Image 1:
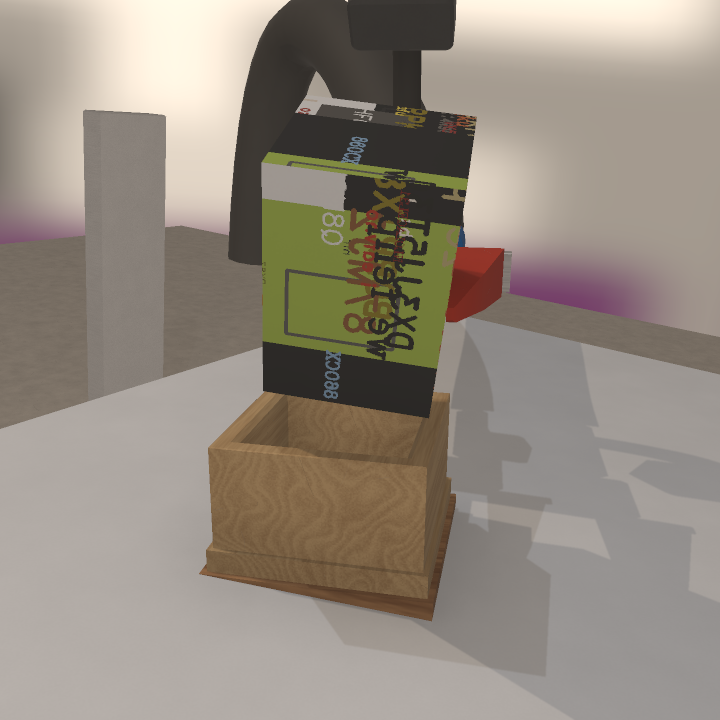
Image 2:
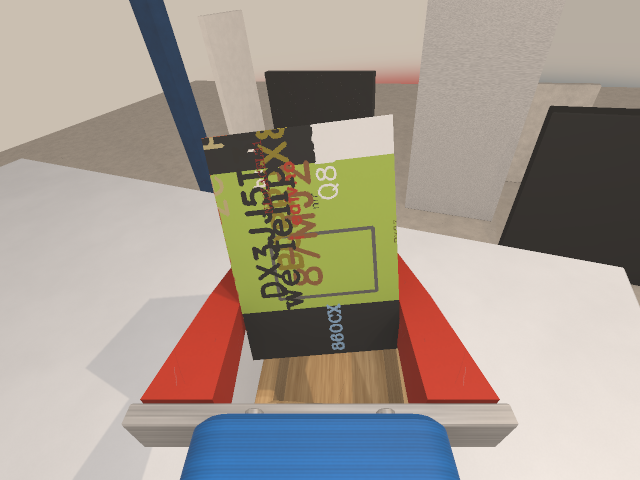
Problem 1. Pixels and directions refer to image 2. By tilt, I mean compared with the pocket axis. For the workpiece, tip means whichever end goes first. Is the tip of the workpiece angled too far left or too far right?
Too far right
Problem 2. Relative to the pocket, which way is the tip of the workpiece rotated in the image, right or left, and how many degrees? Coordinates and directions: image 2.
Right, 8 degrees
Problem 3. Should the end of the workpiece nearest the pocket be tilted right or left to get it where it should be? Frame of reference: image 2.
left
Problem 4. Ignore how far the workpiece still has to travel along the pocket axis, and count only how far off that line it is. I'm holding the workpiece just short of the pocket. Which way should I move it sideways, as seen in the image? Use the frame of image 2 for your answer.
Right.
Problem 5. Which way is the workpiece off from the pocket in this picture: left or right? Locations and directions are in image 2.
left
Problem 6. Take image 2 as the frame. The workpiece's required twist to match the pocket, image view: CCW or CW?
CW
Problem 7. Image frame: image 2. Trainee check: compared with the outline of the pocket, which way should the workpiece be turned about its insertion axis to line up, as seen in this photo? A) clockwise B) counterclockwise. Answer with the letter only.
A
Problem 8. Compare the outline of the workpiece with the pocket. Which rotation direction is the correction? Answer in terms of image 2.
Clockwise
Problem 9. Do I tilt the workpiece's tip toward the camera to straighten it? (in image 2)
No.
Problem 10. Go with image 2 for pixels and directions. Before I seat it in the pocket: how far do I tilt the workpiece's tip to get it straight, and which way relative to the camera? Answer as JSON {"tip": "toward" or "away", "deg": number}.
{"tip": "away", "deg": 19}
